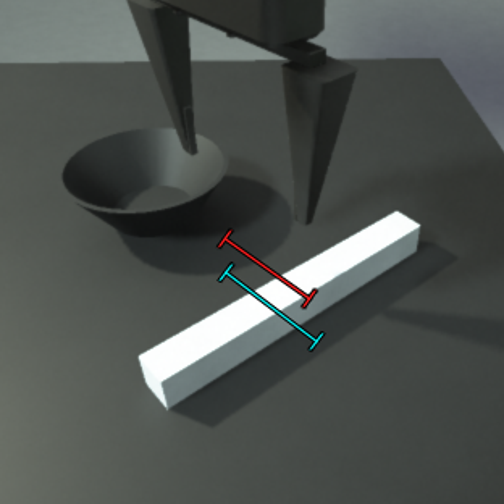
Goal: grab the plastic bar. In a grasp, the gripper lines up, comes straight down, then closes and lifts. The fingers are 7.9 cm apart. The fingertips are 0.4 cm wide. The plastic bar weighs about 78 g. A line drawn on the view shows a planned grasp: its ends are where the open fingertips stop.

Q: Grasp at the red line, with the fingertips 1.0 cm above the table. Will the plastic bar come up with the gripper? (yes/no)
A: no
